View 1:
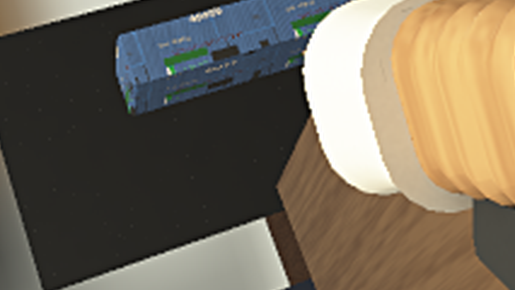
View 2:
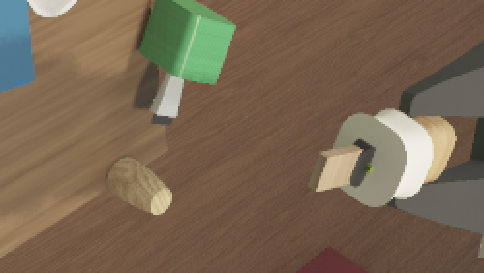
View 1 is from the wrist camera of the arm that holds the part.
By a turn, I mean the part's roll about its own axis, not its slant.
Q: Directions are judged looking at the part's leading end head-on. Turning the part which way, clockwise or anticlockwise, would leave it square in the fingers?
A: anticlockwise

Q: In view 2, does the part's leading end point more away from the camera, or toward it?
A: toward
